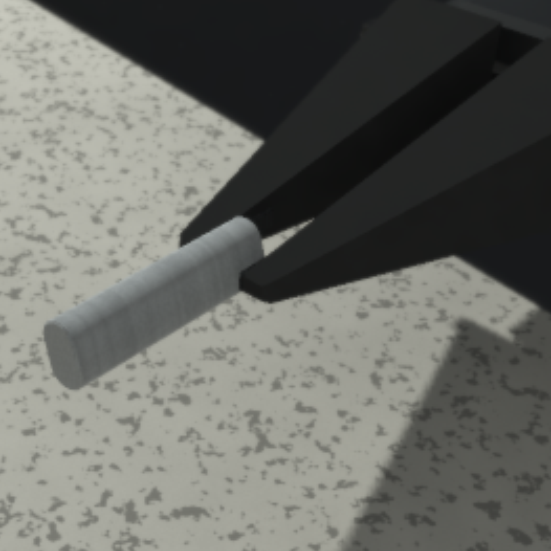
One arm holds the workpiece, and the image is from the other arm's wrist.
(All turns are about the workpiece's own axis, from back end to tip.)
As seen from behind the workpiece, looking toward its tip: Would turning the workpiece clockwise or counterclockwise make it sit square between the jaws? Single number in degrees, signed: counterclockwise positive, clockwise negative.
18.4
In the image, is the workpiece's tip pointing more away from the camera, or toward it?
toward
